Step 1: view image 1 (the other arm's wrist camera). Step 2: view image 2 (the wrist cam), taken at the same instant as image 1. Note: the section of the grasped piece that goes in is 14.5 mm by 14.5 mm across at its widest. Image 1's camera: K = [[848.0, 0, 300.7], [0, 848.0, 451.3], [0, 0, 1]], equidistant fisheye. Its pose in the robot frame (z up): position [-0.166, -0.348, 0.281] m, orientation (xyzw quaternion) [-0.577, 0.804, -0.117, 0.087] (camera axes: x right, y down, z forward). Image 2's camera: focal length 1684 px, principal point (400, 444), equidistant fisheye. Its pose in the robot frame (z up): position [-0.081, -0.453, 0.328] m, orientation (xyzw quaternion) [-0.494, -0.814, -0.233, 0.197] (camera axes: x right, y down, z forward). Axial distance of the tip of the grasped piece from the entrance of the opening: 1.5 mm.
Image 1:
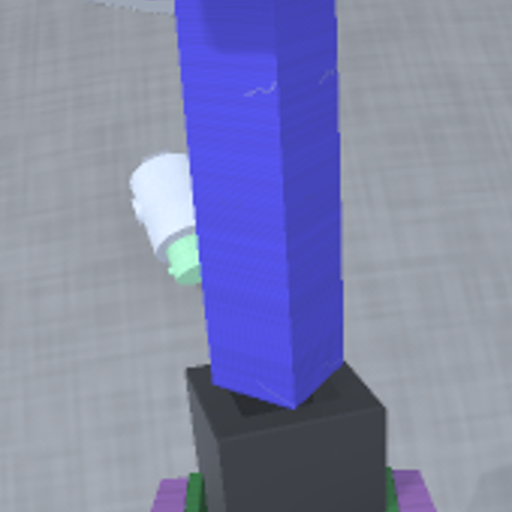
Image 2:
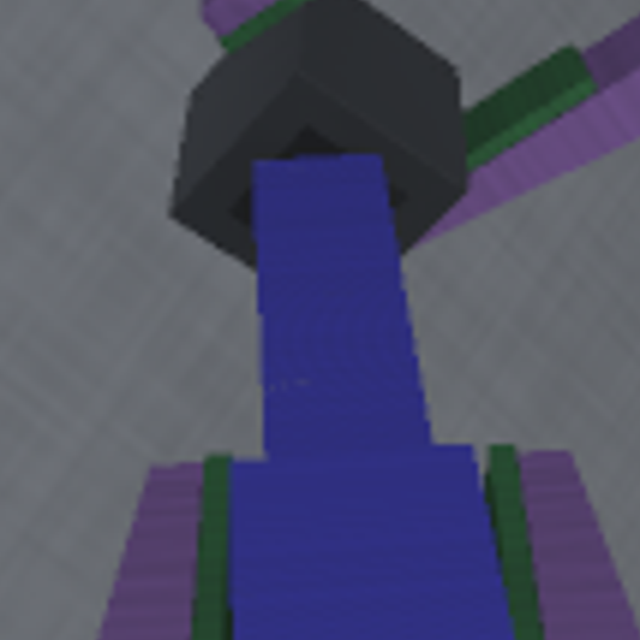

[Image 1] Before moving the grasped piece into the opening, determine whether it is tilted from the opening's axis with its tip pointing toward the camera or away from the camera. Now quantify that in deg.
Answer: Away, 5.7°

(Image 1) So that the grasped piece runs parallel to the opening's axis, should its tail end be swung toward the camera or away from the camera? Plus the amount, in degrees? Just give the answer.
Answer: Away, 5.7°
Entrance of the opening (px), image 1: (279, 385)
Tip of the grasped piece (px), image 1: (279, 377)
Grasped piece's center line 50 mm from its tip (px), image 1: (259, 48)
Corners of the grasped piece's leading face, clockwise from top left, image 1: (221, 387), (267, 349), (336, 368), (293, 409)
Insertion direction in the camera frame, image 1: [0.06, 0.85, 0.52]
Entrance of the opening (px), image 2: (317, 204)
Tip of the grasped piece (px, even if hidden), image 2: (319, 209)
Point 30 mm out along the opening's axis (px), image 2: (311, 359)
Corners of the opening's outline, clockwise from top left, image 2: (306, 124), (410, 196), (328, 279), (225, 212)
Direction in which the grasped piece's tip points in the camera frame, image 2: [-0.09, -0.60, 0.80]
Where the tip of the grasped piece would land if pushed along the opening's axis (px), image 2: (319, 202)
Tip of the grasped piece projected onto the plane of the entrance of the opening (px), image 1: (280, 386)
